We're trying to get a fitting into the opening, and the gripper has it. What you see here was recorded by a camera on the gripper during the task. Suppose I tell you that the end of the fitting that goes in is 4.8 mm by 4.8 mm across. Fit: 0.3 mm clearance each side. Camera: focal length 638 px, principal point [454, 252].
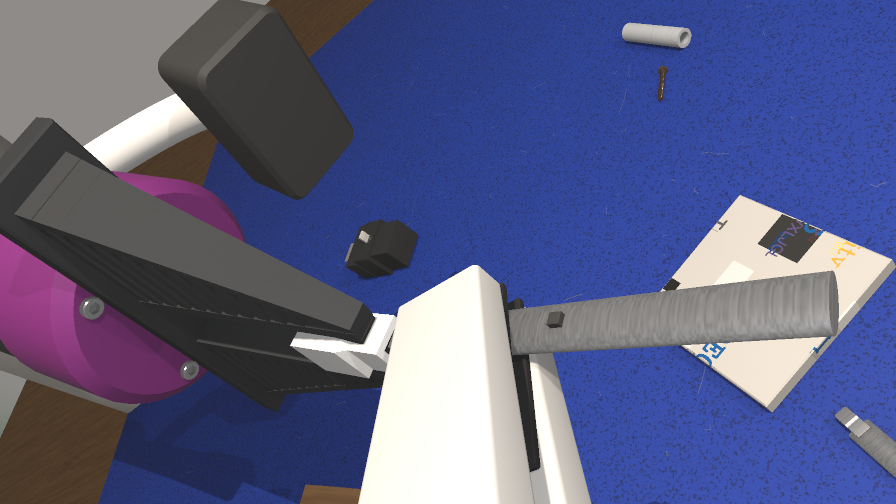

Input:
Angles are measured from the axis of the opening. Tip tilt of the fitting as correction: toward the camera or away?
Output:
As correction, the tip should be tilted 7° toward the camera.
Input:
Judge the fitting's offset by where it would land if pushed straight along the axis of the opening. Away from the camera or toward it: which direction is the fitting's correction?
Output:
Away from the camera.
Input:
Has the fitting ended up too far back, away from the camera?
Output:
No
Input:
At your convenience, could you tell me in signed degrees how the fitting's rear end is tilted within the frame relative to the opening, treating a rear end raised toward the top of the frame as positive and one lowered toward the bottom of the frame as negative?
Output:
+8°
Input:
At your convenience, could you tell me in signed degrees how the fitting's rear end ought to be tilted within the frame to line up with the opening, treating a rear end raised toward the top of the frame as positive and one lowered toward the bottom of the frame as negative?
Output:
-8°
